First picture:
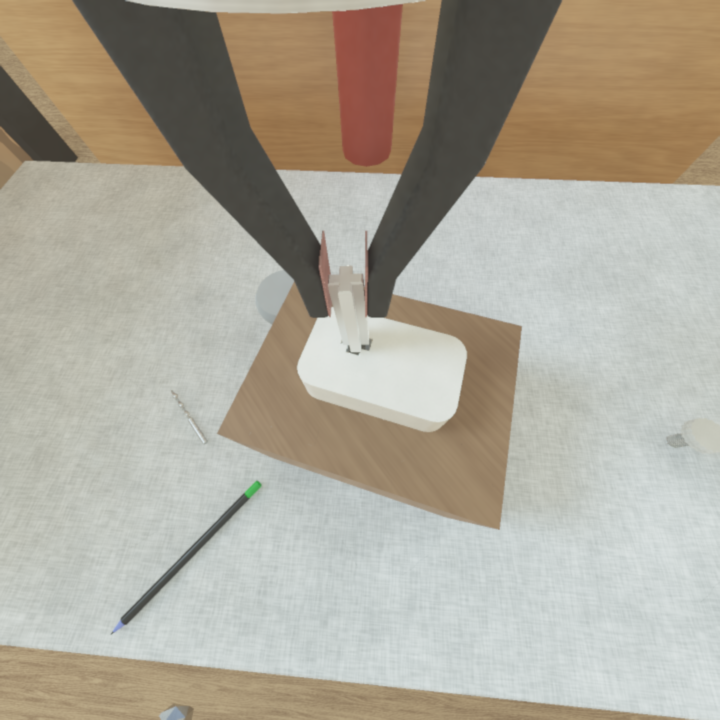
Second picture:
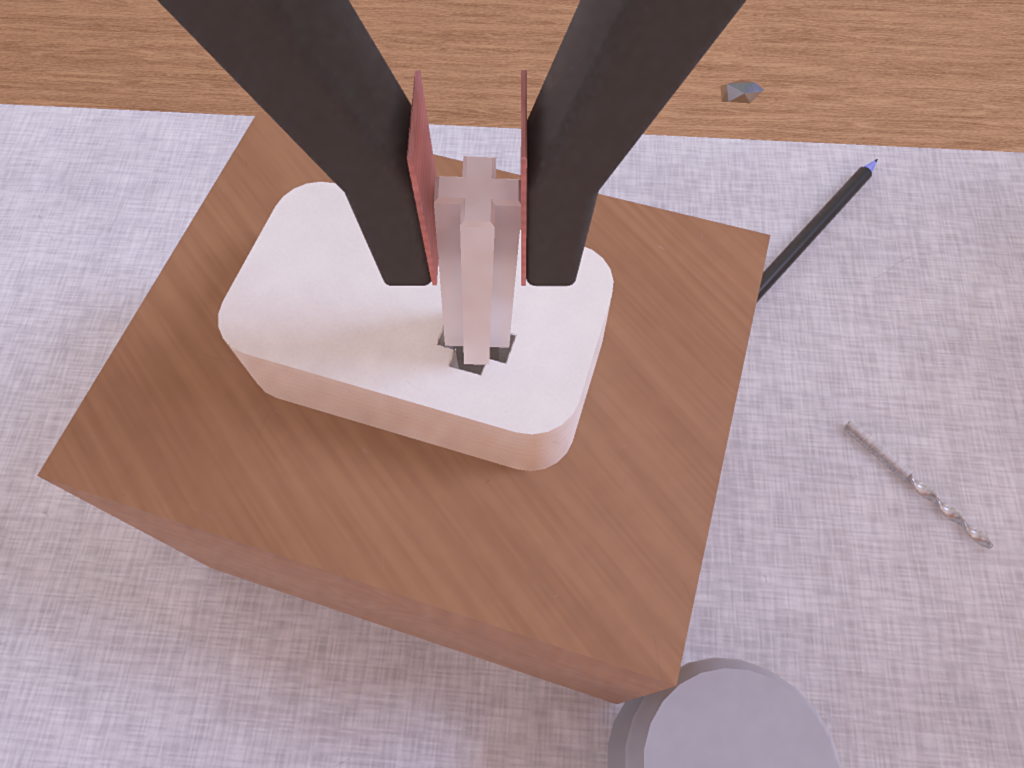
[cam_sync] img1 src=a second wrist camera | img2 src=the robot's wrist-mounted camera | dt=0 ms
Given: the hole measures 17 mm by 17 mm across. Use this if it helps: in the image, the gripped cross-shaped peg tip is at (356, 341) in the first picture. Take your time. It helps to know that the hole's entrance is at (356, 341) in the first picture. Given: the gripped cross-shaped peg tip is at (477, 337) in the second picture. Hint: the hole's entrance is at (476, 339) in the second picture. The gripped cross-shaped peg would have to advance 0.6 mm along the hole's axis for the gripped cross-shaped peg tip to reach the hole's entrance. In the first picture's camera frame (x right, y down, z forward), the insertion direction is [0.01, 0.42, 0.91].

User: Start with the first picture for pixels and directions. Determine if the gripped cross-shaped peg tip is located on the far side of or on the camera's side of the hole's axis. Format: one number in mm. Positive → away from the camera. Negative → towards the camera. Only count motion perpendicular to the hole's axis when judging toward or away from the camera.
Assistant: -0.3

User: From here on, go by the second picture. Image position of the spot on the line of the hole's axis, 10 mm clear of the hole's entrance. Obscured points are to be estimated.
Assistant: (473, 317)

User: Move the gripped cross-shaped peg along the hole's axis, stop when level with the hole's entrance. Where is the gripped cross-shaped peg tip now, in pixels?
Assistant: (477, 338)

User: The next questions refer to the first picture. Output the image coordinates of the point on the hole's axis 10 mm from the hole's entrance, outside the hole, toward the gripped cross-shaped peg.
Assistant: (356, 332)

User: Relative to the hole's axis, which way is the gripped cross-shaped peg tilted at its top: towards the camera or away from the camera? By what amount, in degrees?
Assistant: Away, 1°

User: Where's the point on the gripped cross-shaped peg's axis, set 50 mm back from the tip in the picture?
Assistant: (346, 284)

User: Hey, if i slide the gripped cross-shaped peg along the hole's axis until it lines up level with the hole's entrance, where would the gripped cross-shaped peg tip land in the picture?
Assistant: (356, 341)

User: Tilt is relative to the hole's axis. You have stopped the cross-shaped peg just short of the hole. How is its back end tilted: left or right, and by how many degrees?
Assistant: Left, 3°

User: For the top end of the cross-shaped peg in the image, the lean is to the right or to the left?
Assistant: left

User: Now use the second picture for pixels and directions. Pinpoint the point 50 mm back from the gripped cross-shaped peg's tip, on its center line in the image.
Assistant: (478, 202)

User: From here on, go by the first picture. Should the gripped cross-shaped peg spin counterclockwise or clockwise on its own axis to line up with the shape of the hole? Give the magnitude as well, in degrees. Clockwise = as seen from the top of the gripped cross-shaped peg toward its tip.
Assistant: Clockwise, 17°

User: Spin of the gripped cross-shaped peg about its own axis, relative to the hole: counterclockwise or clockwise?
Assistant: Counterclockwise

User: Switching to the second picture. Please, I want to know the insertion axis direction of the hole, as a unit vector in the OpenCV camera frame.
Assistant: [0.01, 0.42, 0.91]

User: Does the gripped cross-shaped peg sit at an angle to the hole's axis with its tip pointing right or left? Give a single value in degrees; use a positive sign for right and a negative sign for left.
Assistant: -3

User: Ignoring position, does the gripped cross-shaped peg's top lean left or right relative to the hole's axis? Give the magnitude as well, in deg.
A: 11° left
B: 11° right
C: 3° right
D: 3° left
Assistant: C
